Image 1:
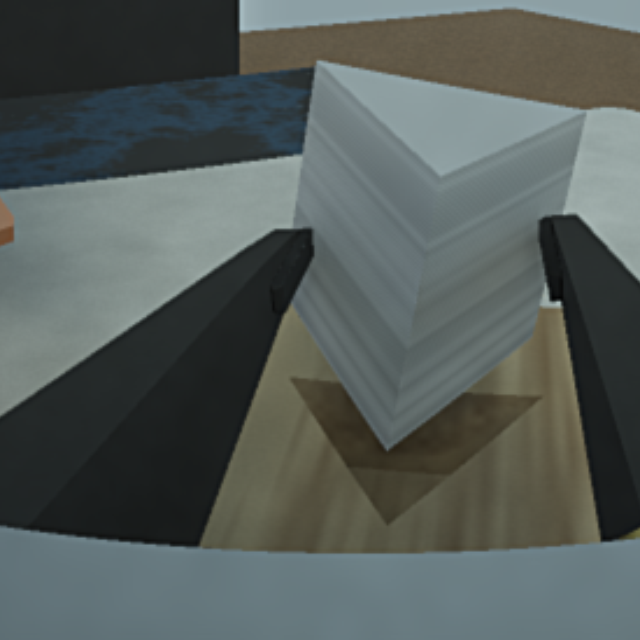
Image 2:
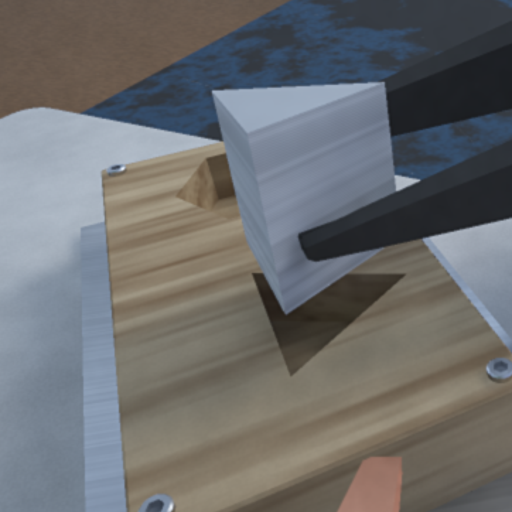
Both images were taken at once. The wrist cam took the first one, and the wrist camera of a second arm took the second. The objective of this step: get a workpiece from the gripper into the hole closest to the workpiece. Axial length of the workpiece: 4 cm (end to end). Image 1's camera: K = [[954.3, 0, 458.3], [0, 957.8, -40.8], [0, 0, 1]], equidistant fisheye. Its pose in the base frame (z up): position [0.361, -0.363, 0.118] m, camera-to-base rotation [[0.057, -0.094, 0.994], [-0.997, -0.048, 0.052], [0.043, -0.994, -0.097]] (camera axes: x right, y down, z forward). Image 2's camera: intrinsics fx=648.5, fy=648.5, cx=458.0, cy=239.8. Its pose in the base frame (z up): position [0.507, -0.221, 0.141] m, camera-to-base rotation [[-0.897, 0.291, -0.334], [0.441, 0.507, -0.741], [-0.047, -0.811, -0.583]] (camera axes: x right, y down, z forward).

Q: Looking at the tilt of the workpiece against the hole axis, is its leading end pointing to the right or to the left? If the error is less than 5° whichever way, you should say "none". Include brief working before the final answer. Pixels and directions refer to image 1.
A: Leading end at (401, 355)
30 mm back along its center line: (436, 175)
If it were straight, that would be at (407, 167)
The difference has a component of 29.6 px to the right
At about 7.2 px/mm, that's 29.6 / 7.2 = 4.1 mm
Its rear end leans asin(4.1 / 30) = 8° that way, so its leading end points to the left
Answer: left

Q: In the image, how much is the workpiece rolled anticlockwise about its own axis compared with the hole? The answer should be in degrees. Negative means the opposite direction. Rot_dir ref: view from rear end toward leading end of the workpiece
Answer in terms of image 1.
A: 2

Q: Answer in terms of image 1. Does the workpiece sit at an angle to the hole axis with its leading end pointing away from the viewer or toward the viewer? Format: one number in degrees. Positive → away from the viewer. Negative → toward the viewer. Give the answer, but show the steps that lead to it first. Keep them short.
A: If it were straight, the workpiece would be seen about 61° from end-on
It's seen about 57° from end-on
Its rear end leans 61 - 57 = 4° toward the viewer, so its leading end points away from the viewer
Answer: 4

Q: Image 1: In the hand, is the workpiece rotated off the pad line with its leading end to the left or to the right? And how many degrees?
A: left, 15°
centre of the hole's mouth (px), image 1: (406, 428)
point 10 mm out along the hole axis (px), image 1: (408, 375)
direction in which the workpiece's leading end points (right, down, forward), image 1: [-0.18, 0.97, 0.16]
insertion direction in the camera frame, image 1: [-0.04, 0.99, 0.10]
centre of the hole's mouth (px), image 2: (317, 303)
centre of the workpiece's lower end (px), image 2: (312, 261)
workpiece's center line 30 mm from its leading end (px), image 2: (290, 142)
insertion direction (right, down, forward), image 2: [0.05, 0.81, 0.58]
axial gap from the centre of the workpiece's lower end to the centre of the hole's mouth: 14.0 mm
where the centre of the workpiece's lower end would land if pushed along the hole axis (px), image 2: (322, 304)
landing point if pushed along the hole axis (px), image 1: (399, 431)

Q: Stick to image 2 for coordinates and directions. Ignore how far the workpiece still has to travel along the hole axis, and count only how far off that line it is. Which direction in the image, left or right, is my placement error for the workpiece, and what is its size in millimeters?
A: Right, 1.1 mm

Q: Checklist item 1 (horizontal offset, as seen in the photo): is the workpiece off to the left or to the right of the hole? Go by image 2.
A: Right
